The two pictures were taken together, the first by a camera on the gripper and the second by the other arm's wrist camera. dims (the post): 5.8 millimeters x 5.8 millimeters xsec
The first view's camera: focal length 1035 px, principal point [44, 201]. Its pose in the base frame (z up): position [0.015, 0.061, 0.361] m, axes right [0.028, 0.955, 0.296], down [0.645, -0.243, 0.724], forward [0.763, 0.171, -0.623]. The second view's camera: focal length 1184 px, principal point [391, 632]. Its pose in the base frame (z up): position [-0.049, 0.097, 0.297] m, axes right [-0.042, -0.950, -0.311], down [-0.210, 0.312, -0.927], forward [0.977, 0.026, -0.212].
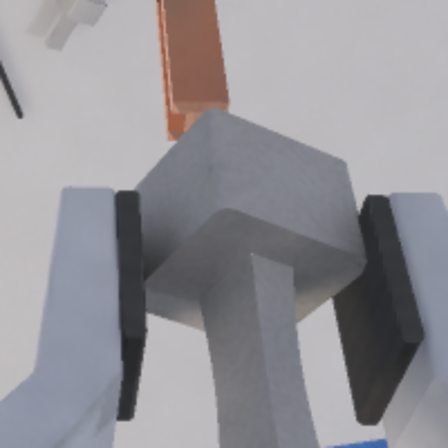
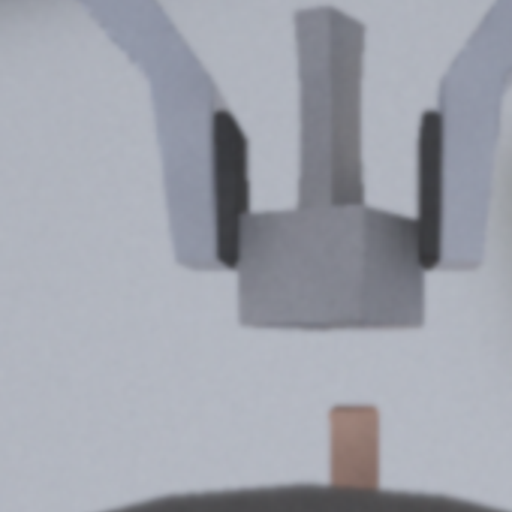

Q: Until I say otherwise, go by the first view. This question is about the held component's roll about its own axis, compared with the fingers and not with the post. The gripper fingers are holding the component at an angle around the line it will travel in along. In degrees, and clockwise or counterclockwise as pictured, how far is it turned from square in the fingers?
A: 27 degrees, clockwise
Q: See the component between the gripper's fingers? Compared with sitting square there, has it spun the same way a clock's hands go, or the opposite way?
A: It has spun the same way as a clock's hands, by 27°.
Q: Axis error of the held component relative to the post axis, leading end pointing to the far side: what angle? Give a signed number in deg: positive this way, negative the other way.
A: 0
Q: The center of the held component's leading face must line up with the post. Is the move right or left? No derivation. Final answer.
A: left
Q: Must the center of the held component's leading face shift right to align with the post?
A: no
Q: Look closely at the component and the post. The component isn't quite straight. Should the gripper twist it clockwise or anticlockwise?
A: anticlockwise
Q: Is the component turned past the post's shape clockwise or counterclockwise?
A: clockwise
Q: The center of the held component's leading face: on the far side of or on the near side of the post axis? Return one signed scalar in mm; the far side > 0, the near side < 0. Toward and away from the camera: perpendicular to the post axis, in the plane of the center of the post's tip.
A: -0.5
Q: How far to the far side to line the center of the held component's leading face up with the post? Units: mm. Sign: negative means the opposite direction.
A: 0.5
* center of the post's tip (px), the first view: [198, 126]
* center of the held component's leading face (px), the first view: [231, 184]
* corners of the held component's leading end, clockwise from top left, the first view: [209, 102], [352, 161], [249, 253], [116, 205]
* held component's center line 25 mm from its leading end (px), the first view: [262, 413]
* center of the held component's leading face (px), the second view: [333, 327]
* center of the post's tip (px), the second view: [354, 404]
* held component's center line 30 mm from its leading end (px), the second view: [330, 45]
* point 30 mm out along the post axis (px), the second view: [352, 132]
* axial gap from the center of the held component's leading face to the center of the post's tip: 8.7 mm
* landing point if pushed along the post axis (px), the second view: [334, 405]
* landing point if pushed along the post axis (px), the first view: [222, 120]
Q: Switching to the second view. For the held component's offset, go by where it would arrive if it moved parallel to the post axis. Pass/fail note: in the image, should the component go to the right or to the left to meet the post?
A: To the right
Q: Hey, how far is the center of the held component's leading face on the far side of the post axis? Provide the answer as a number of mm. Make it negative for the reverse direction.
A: -1.0
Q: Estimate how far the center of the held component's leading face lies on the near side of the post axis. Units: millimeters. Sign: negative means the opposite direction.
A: 1.0
